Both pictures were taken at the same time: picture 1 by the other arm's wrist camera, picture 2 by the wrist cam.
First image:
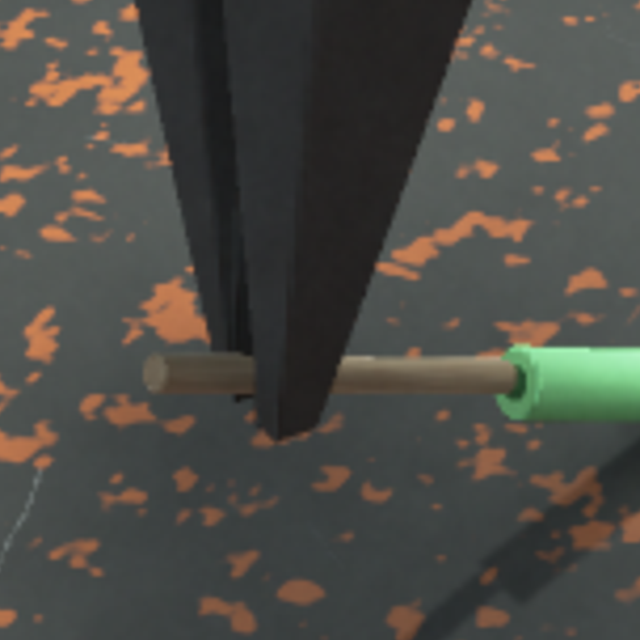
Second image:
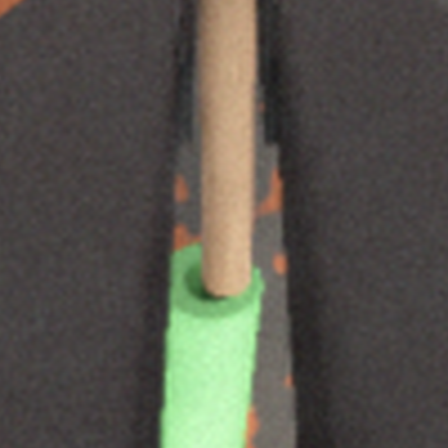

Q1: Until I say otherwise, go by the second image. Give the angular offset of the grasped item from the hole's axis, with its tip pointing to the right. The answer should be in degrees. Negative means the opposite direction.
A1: 4
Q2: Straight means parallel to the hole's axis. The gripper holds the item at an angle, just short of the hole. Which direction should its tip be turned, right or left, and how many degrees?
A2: Left, 4 degrees
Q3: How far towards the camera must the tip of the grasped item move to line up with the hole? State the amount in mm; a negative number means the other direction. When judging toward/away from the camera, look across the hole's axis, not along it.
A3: 0.2
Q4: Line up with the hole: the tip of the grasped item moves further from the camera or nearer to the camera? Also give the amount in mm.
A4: nearer, 0.2 mm
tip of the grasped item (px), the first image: (507, 377)
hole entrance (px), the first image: (514, 383)
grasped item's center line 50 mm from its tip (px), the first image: (195, 374)
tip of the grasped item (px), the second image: (226, 278)
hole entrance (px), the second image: (210, 280)
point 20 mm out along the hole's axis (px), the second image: (223, 128)
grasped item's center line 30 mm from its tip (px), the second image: (227, 47)
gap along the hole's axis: 0.3 mm
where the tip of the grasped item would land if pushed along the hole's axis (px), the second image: (226, 280)
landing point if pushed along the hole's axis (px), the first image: (508, 377)
